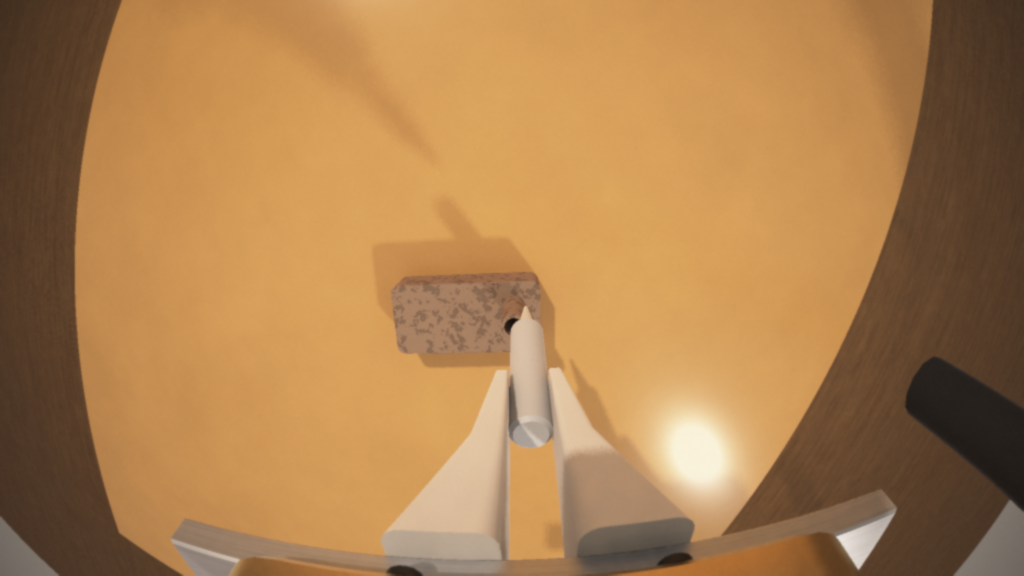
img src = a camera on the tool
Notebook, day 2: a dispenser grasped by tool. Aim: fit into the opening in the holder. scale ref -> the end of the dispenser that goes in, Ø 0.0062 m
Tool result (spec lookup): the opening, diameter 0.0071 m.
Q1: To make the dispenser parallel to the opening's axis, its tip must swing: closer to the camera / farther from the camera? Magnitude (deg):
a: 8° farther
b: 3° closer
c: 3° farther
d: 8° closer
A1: a
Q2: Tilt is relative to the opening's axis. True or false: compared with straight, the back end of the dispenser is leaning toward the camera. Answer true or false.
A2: false
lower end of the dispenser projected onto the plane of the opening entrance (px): (525, 302)
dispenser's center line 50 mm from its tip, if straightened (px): (530, 370)
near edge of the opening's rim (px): (513, 318)
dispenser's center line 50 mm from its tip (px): (529, 395)
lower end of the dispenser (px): (525, 307)
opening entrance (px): (513, 327)
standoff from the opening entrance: 6.5 mm
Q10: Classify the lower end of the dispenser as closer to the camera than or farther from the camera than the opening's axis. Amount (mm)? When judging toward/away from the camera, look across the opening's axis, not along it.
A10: closer, 9.5 mm
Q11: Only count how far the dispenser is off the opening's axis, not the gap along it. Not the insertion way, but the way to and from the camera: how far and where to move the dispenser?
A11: 9.5 mm farther from the camera
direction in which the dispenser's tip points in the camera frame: [0.01, -0.40, 0.92]
